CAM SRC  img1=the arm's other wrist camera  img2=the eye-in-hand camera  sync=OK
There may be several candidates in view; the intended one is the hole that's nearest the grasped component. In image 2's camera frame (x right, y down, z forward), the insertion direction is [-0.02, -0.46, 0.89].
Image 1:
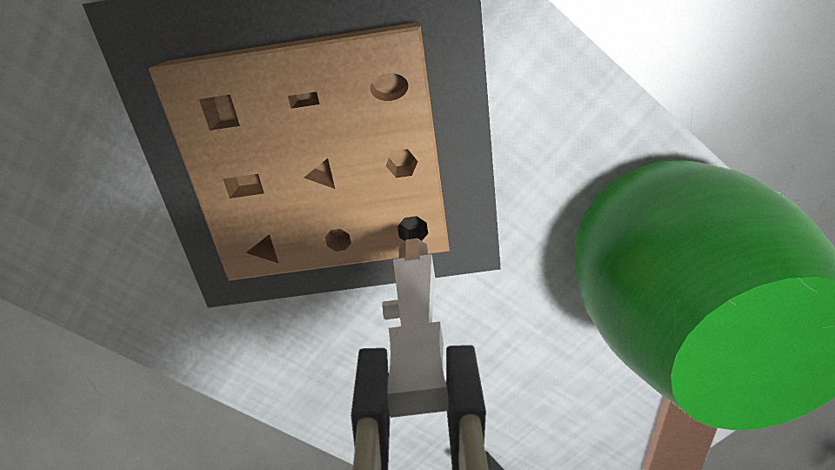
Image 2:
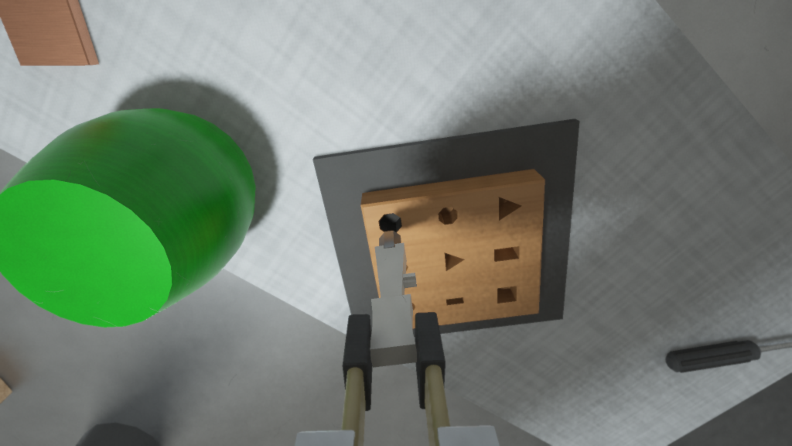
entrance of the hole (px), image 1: (412, 230)
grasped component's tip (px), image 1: (413, 250)
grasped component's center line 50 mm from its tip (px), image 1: (415, 323)
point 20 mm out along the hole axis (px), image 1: (413, 251)
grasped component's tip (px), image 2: (390, 239)
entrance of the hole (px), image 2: (390, 223)
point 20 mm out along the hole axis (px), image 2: (390, 240)
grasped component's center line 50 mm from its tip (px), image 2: (392, 295)
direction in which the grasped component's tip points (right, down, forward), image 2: [-0.02, -0.46, 0.89]
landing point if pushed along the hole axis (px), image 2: (389, 224)
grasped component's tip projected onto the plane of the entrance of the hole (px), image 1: (413, 229)
